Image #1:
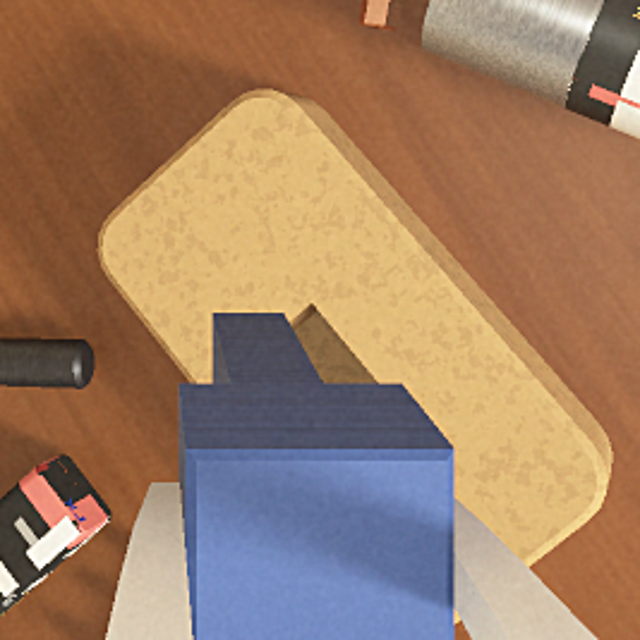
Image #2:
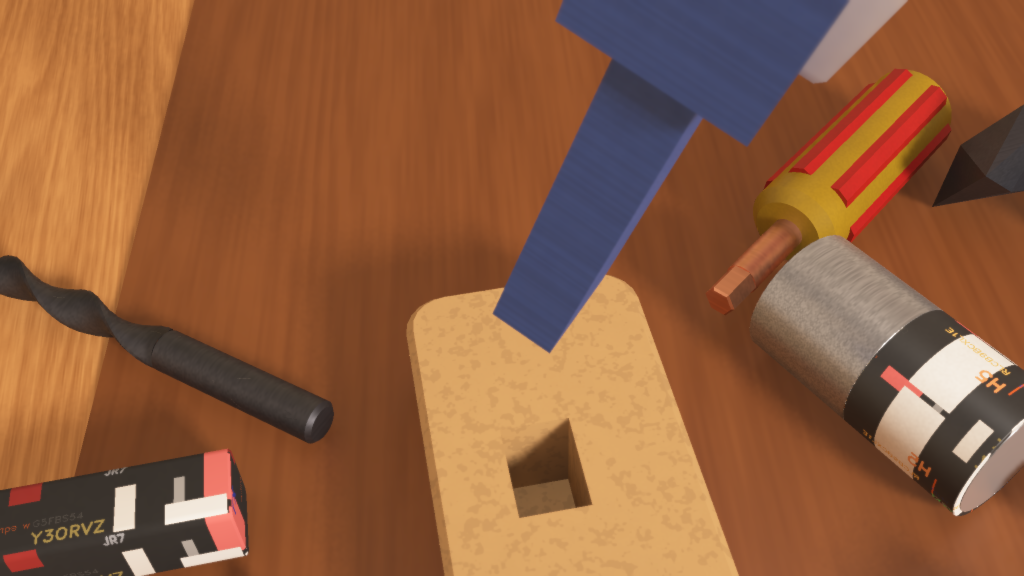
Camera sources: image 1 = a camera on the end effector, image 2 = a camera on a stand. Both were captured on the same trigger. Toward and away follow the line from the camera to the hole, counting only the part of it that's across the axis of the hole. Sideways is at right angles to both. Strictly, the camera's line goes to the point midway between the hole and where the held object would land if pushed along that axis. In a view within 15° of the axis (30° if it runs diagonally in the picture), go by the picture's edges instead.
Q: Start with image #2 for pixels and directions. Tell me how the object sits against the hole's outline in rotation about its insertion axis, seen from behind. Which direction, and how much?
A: Clockwise, 42 degrees

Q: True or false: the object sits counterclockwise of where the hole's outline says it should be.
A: False.

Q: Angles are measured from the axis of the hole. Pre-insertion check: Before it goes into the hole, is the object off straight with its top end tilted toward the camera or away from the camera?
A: Its top end is tilted 14° toward the camera.

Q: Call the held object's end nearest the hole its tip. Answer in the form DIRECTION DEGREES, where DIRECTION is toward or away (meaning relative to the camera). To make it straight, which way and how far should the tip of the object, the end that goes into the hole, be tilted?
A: toward 14

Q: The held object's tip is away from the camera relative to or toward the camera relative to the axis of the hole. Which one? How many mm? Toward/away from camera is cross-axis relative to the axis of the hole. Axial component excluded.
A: 5.9 mm away

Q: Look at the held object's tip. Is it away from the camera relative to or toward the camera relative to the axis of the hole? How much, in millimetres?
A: 5.9 mm away

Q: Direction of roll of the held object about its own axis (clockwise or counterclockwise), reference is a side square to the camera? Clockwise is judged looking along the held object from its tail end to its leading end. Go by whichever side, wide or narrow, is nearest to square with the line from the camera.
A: Clockwise

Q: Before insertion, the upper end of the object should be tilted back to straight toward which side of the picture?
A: Left

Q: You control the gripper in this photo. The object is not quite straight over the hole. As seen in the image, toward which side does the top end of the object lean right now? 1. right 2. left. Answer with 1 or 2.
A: 1

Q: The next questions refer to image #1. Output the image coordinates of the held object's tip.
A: [248, 368]

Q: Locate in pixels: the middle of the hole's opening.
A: [320, 369]

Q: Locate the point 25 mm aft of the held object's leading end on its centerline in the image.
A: [259, 403]

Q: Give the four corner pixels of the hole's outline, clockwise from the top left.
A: [257, 349], [311, 302], [384, 389], [328, 436]

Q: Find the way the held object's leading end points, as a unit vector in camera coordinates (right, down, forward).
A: [0.00, 0.00, 1.00]

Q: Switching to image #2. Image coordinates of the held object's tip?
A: [548, 296]

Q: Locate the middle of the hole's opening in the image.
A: [544, 466]

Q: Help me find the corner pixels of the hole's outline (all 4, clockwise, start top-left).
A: [499, 429], [568, 417], [592, 504], [519, 518]

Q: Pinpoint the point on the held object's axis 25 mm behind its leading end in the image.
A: [589, 222]

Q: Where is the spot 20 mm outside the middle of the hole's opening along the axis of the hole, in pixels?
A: [543, 407]

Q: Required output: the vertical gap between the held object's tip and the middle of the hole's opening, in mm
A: 44.8

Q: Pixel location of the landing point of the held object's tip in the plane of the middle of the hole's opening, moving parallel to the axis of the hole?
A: [550, 442]

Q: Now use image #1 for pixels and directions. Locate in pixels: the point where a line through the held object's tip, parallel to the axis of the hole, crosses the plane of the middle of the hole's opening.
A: [310, 339]
